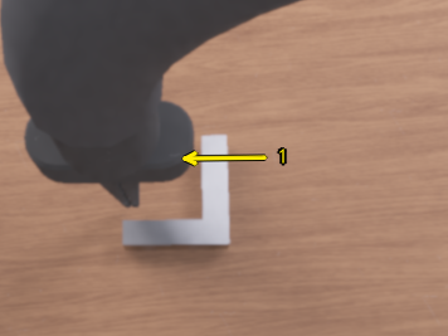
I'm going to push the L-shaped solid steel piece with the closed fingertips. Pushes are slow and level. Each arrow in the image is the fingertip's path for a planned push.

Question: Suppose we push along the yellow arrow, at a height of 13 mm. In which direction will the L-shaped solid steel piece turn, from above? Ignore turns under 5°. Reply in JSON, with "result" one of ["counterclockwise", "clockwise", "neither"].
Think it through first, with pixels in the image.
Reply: The push goes from (264, 157) to (185, 158).
In the image, it goes mostly left.
The center of mass is at (194, 209).
The push's line passes above the center of mass.
Pushing left, above the center of mass, turns it counterclockwise.
Answer: {"result": "counterclockwise"}
